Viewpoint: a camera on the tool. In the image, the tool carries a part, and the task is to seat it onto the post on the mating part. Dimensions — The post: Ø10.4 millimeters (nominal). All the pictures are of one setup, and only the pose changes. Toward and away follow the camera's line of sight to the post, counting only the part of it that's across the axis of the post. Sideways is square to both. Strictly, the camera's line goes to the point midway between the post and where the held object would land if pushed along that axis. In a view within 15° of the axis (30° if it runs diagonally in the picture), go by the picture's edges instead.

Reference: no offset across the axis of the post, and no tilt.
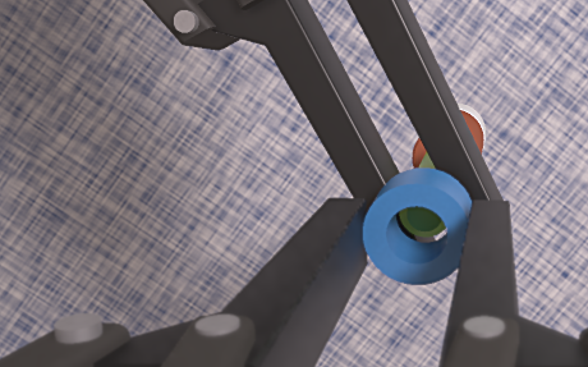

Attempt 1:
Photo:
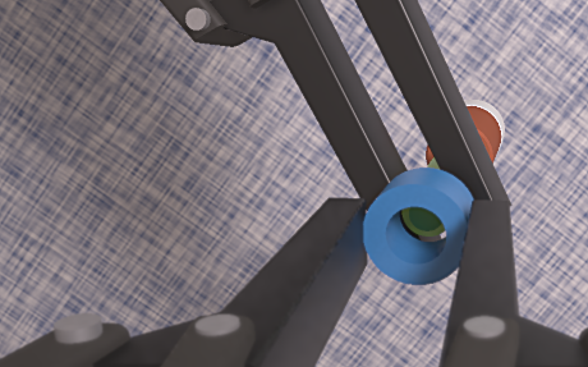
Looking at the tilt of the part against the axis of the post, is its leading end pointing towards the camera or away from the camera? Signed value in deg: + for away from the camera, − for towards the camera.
0
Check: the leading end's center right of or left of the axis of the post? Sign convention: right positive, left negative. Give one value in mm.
0
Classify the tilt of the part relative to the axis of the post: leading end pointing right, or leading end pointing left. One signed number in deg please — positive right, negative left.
0

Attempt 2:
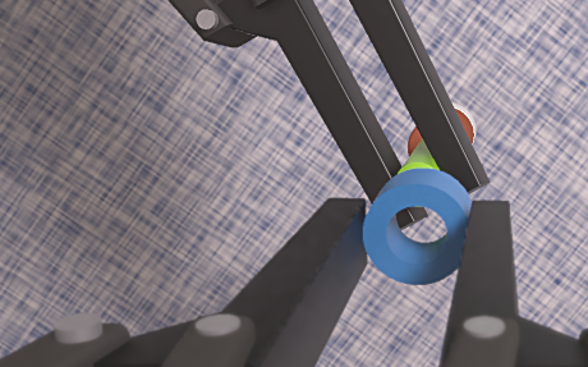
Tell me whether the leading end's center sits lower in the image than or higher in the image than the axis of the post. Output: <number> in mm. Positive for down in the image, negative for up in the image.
+1
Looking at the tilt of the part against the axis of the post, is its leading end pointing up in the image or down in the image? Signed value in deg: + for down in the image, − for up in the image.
-2
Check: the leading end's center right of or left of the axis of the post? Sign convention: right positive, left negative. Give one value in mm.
+4
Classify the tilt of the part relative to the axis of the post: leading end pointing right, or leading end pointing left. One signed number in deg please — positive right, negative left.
0

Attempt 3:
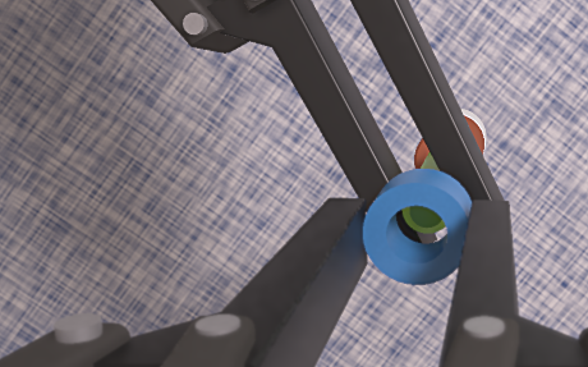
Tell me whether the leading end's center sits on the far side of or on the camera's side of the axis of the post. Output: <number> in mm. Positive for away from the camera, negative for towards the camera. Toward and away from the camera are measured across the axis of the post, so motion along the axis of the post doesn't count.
0
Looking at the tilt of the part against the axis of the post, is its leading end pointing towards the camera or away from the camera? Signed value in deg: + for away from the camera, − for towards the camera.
0
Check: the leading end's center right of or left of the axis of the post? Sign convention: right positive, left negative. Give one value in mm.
0
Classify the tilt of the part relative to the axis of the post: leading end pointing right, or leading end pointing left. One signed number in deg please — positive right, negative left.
0

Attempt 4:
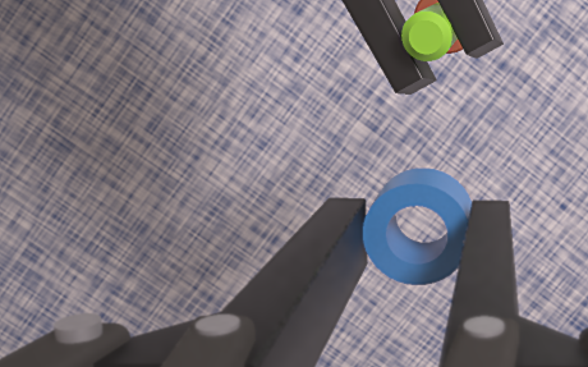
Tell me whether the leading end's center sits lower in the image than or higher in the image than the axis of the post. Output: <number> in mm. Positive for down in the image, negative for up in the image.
+33
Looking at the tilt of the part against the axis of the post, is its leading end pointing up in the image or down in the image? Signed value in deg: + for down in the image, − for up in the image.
0
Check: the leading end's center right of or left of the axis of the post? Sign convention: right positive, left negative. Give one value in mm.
0
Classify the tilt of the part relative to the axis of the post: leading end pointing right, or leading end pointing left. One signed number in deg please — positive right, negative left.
0

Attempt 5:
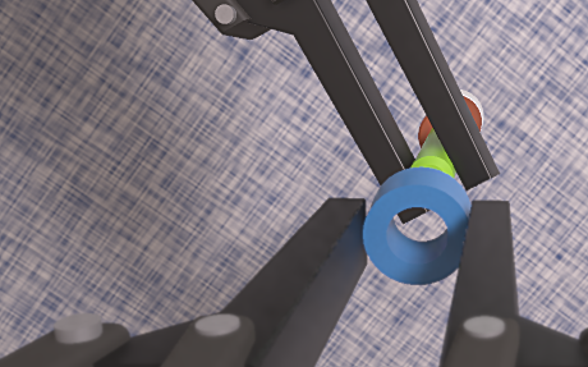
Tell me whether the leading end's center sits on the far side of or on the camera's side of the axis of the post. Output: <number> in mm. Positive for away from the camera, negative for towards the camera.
-1
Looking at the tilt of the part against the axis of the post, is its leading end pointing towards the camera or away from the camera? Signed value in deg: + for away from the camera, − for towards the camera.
-1
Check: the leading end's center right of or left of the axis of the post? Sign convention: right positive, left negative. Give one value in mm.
+1
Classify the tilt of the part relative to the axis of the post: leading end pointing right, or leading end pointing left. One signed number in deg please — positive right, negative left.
-3

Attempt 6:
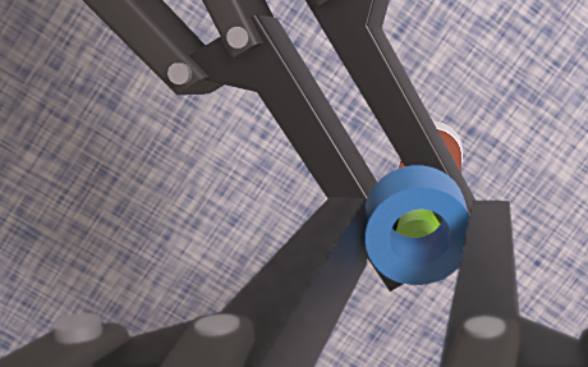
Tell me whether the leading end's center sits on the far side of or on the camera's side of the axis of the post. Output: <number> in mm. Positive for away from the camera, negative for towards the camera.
-11
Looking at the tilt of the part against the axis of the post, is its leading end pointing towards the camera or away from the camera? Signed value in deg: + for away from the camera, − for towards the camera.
-3
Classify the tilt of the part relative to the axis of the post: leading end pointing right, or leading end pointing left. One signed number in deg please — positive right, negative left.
-8

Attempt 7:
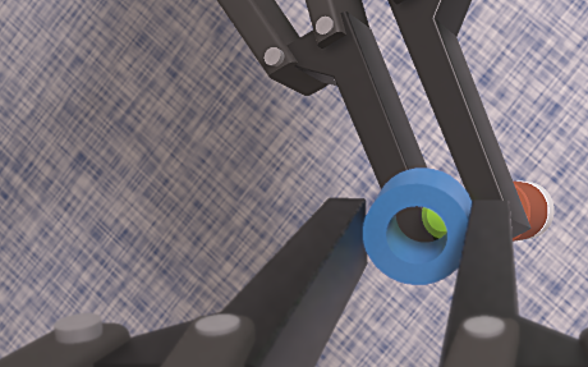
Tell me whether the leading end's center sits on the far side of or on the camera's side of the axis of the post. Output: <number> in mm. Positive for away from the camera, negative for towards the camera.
0
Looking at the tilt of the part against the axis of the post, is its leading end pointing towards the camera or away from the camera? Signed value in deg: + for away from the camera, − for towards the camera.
+12
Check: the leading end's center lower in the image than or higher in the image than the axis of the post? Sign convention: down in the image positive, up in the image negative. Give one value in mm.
0
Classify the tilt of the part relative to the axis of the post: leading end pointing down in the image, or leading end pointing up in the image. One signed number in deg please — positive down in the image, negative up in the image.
-17
